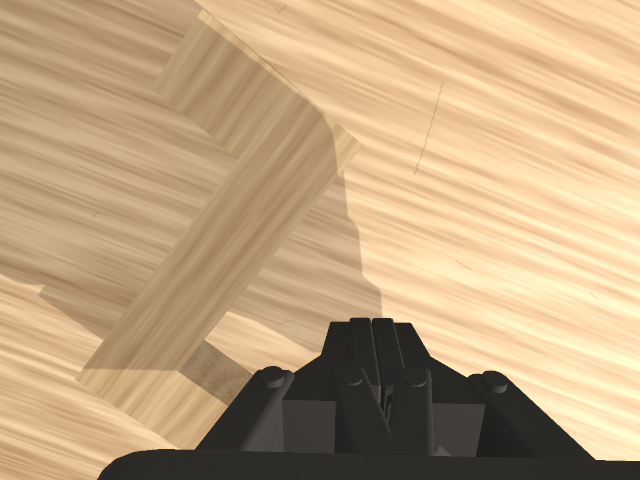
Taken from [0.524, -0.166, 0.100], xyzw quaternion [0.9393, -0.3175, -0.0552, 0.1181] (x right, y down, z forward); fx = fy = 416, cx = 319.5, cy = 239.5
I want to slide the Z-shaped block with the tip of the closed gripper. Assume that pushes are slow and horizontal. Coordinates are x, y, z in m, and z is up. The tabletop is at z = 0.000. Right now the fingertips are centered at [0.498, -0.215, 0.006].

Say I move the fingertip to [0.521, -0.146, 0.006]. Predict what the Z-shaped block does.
It slides, and turns counterclockwise by about 35° (seen from above).
